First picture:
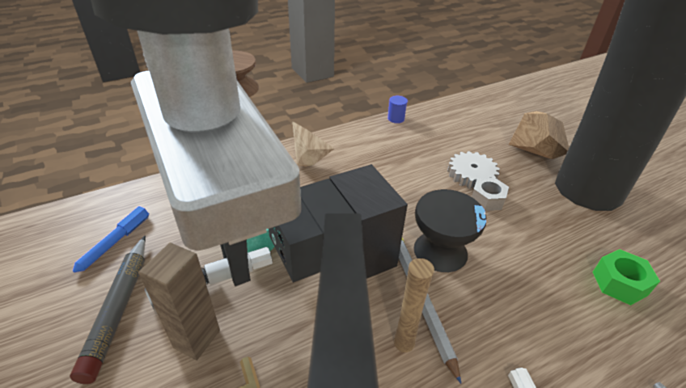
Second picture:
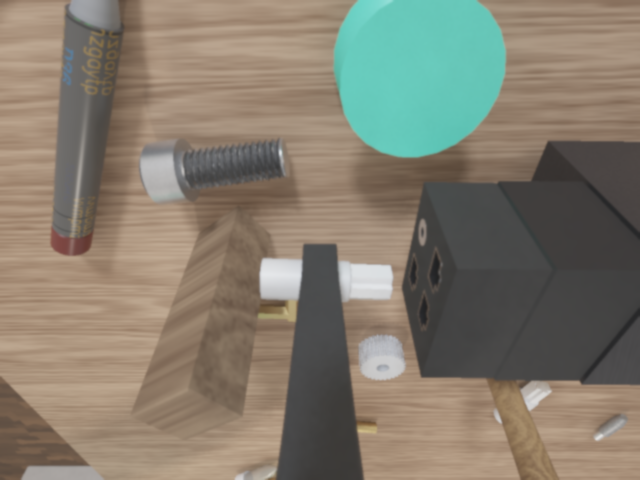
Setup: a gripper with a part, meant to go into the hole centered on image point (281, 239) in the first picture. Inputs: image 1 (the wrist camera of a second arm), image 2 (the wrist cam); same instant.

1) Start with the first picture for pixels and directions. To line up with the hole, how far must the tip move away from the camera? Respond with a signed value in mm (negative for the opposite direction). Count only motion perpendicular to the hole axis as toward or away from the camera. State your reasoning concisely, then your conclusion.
The first picture: tip at (269, 255), hole at (281, 239)
The second picture: tip at (389, 283), hole at (423, 310)
Let g be the gap along the axis, d the offset away from the first picture's camera, and s the offset downward in the first picture
s ≈ 8.5 mm
In the first picture it looks 11.6 mm out along the axis: 0.98 g + 0.19 d = 11.6
In the second picture it looks -10.1 mm across the axis (down is positive): -1.0 d - 0.02 s = -10.1
Solving: g = 9.9 mm, d = 9.9 mm
Final answer: -9.9

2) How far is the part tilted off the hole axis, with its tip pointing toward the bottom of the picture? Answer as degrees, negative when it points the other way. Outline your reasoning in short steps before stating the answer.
Tip at (269, 255)
30 mm back along its center line: (230, 267)
If it were straight, that would be at (230, 268)
The difference has a component of 1.1 px toward the top of the picture
At about 1.36 px/mm, that's 1.1 / 1.36 = 0.8 mm
Its rear end leans asin(0.8 / 30) = 2° that way, so its tip points toward the bottom of the picture
Final answer: 2

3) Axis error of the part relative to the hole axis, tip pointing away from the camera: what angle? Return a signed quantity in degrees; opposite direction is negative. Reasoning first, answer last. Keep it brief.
If it were straight, the part would be seen about 81° from end-on
It's seen about 82° from end-on
Its rear end leans 82 - 81 = 1° further from the camera, so its tip points nearer to the camera
Final answer: -1
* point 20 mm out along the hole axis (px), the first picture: (255, 248)
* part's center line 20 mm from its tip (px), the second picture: (335, 281)
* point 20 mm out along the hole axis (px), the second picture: (365, 310)
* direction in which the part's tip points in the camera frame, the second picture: [1.00, 0.04, 0.03]
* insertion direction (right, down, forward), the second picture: [1.00, 0.01, 0.01]
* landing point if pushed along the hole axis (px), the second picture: (416, 283)
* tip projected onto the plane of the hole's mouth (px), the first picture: (282, 250)

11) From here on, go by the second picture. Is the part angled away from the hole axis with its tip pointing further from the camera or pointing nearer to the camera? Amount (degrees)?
further, 1 deg
